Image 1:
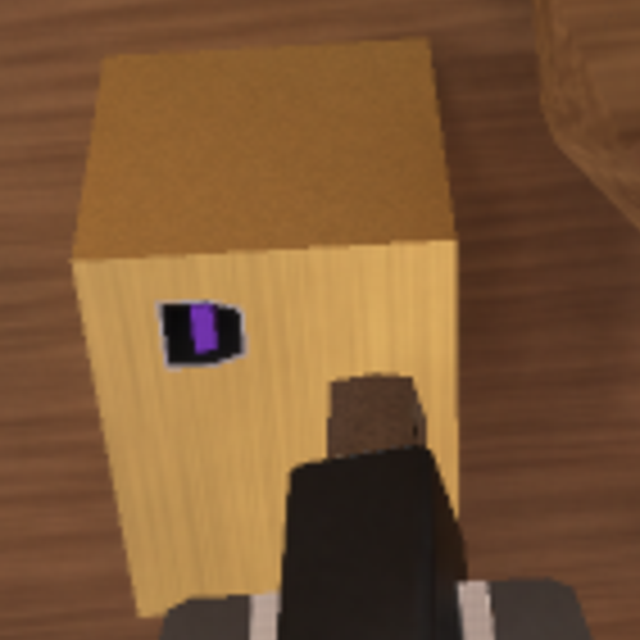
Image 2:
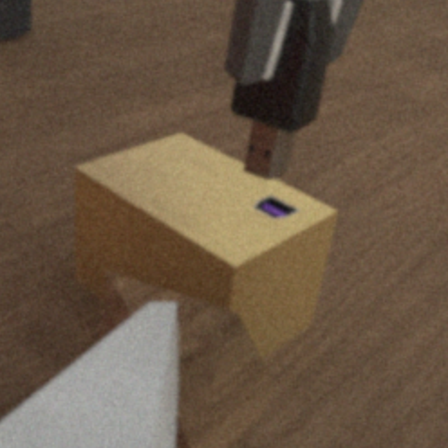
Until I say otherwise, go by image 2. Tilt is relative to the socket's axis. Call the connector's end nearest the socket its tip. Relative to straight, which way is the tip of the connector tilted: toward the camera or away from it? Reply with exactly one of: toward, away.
toward

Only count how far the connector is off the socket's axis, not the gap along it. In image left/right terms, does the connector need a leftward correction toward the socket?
No

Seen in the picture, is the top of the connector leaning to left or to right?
right

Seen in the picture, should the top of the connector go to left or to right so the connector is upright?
left

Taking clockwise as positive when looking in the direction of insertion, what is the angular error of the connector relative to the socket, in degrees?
-13°

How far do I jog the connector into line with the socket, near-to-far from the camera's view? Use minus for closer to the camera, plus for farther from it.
+19 mm

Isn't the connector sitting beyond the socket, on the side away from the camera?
No

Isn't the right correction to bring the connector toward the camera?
No
